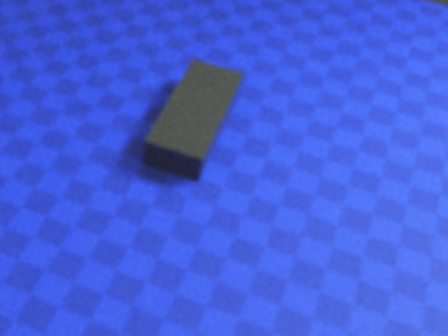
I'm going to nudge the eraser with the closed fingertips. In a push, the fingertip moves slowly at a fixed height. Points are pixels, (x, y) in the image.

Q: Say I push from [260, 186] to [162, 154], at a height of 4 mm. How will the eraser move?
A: It slides, and turns clockwise by about 30° (seen from above).
